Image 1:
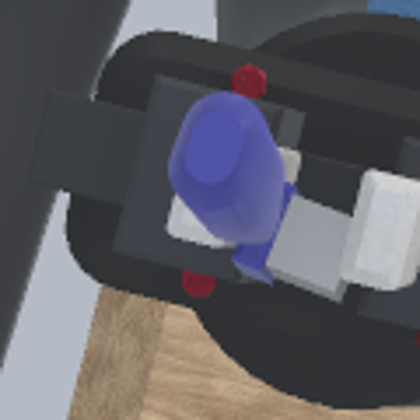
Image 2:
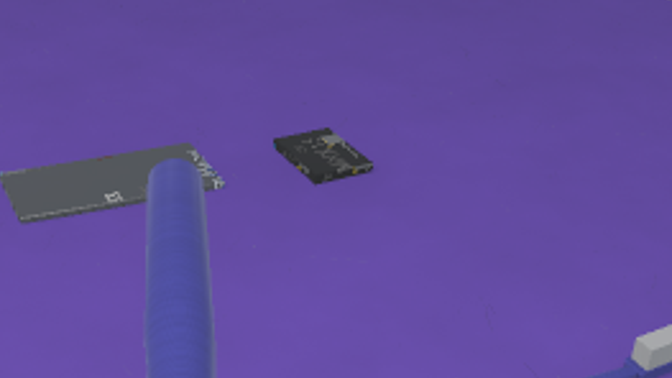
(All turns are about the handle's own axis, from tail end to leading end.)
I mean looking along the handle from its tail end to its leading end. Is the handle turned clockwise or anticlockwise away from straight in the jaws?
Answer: anticlockwise
